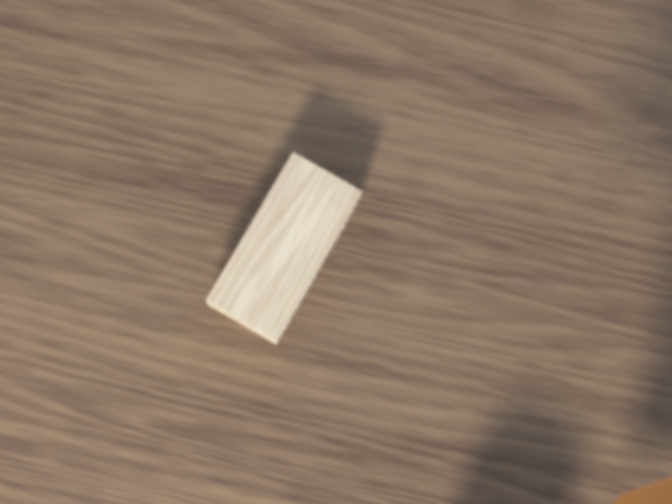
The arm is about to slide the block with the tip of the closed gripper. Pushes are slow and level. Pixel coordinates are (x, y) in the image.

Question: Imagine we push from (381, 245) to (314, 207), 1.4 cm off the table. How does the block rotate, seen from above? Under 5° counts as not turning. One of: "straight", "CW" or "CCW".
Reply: CCW
